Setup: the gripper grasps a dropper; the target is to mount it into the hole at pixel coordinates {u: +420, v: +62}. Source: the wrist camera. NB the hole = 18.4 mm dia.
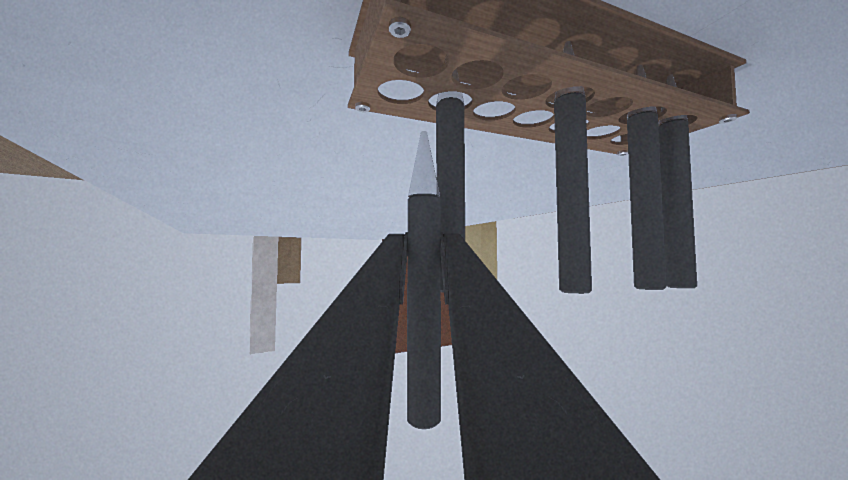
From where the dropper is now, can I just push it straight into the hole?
No. Shift the dropper 11.3 mm nearer to the camera. Then slide it straight in.
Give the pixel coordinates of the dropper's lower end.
(423, 132)
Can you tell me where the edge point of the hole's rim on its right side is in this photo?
(448, 62)
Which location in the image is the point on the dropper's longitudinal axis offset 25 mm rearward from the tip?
(423, 200)
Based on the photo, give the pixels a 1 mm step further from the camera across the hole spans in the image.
1.8
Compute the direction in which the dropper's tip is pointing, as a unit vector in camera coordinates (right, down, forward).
[0.00, -1.00, 0.06]
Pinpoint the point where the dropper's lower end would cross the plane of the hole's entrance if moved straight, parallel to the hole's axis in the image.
(423, 80)
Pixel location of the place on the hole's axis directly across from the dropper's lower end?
(420, 118)
